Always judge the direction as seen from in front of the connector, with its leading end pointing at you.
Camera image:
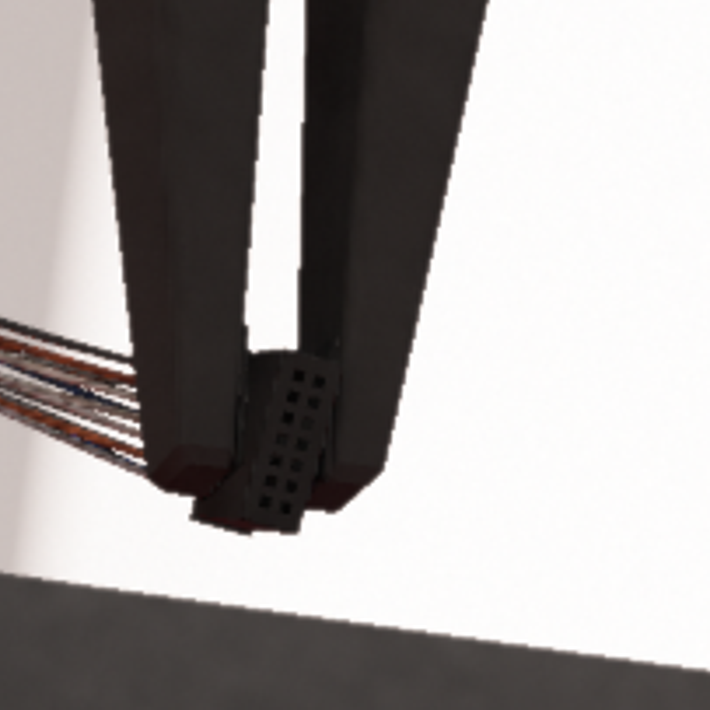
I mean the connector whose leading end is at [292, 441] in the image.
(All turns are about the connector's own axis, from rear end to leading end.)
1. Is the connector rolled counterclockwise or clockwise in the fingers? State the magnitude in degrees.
Clockwise, 8°

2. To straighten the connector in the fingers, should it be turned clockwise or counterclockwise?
Counterclockwise
